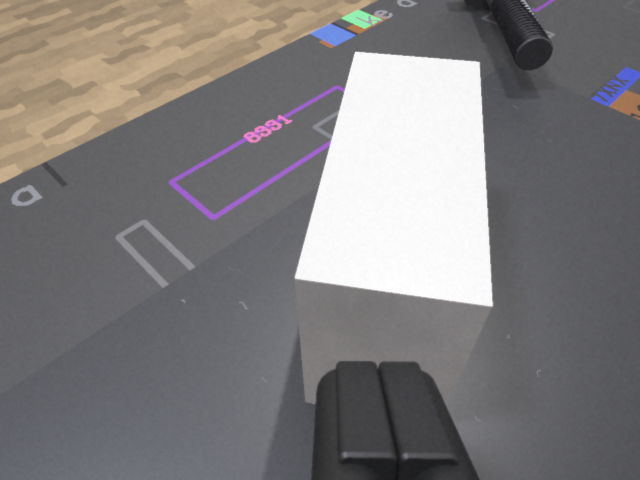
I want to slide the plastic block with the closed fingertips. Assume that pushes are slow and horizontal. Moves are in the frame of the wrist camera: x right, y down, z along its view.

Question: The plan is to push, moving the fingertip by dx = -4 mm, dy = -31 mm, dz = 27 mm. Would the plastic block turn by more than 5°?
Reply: Yes

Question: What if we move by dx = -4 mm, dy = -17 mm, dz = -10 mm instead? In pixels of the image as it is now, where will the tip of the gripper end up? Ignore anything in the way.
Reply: (363, 336)

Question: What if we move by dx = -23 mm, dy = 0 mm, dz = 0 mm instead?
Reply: (269, 410)
